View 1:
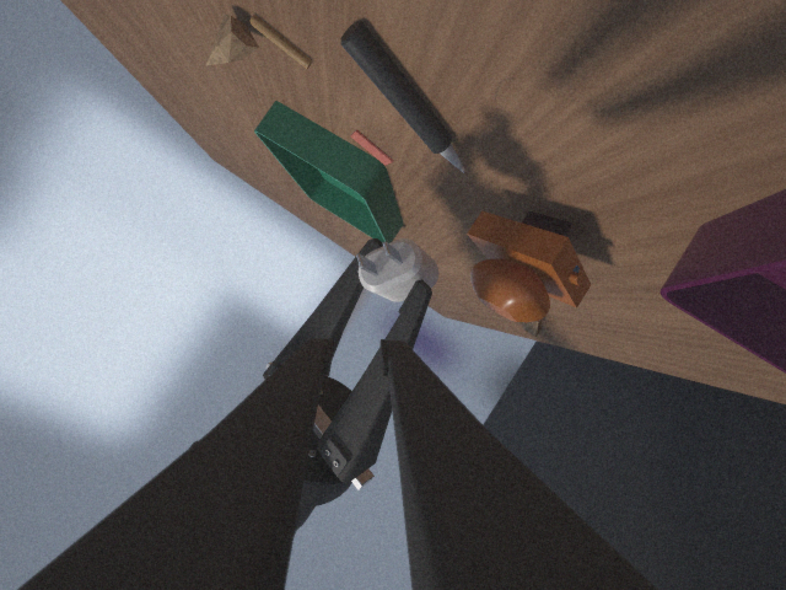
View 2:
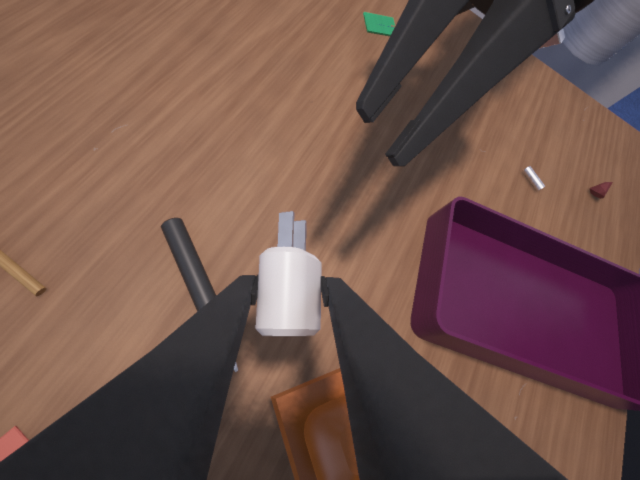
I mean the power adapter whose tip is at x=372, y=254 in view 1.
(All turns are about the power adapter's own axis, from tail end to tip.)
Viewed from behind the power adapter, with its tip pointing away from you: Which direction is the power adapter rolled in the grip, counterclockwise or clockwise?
counterclockwise
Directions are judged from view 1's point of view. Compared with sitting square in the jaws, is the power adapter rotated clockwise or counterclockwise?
clockwise
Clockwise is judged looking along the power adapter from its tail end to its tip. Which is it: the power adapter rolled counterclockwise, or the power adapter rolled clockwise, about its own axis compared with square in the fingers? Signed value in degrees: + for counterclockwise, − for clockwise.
26
